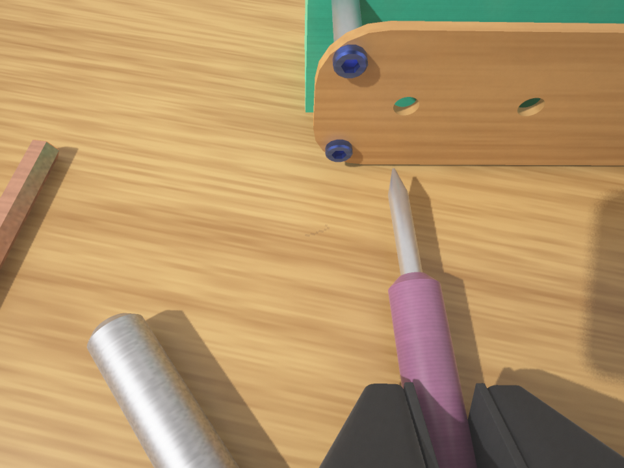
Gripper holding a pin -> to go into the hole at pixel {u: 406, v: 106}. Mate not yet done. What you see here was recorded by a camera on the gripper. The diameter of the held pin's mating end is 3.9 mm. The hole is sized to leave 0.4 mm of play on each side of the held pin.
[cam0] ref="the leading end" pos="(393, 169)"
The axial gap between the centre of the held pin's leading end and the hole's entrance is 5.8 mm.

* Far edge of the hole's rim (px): (407, 114)
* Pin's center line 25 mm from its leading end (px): (413, 286)
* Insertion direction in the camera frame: [-0.01, -0.88, 0.47]
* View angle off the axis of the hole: 47°
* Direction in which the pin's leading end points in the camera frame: [-0.06, -0.90, 0.44]
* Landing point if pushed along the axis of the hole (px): (390, 146)
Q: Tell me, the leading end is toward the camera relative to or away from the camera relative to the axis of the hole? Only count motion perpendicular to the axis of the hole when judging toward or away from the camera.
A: Away
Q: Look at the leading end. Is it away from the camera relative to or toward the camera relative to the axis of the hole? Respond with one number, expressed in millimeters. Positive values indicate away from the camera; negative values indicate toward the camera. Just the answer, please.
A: 11
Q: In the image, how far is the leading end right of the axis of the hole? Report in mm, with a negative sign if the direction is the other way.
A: -4
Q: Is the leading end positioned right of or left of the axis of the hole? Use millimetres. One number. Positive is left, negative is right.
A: 4
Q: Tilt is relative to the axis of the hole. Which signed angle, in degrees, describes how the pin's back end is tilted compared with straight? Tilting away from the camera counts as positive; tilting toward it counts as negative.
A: +3°
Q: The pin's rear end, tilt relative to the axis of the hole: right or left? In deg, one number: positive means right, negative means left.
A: 2
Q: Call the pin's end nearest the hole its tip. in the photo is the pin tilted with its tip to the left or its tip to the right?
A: left
